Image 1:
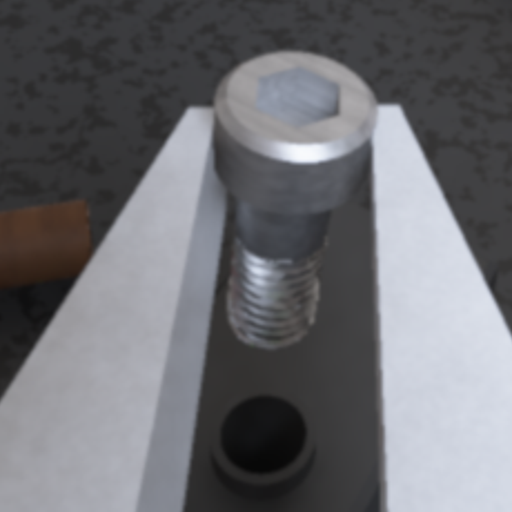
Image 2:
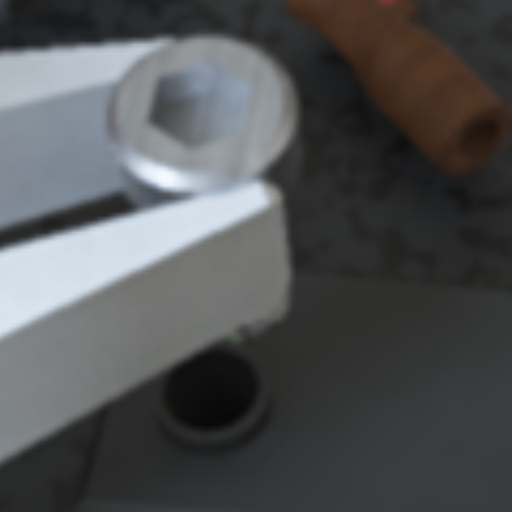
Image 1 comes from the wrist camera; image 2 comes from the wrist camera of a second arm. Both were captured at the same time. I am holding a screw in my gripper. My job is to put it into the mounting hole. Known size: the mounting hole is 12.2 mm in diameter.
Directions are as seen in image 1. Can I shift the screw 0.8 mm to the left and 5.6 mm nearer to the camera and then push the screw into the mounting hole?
No. Tilt the screw's back end 4 deg to the left and 2 deg further from the camera, pivoting on its tip. Then make that move, and push it straight in.
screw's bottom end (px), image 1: x=270, y=314
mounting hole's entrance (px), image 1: x=263, y=433
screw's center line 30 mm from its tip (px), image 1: x=291, y=152
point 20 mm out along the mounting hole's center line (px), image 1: x=264, y=340
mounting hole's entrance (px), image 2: x=211, y=389
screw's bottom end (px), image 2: x=241, y=297
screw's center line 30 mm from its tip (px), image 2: x=210, y=154
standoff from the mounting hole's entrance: 18.2 mm
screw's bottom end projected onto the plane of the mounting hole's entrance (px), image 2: x=255, y=377
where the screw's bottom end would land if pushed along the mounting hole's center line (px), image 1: x=269, y=398
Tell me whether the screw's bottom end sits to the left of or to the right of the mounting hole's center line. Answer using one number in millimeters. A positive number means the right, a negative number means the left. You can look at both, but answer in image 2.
5.6
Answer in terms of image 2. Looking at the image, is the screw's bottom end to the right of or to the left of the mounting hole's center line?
right
